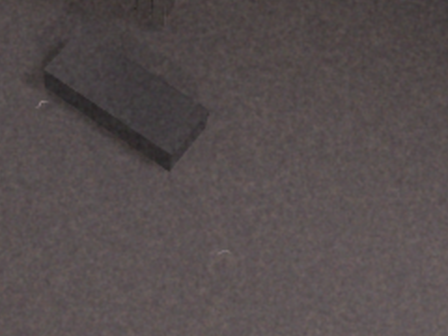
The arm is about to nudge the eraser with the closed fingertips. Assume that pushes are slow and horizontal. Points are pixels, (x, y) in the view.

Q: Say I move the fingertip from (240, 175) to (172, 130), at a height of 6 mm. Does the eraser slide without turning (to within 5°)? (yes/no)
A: yes
